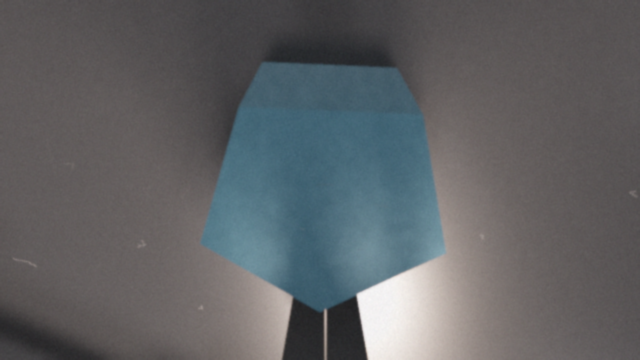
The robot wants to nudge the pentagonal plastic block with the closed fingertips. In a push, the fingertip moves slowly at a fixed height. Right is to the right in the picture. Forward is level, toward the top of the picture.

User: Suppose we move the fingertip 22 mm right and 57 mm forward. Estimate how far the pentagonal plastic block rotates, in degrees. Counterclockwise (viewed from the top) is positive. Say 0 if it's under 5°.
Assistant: 48

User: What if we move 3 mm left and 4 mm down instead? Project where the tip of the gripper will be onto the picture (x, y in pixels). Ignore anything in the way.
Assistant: (316, 311)
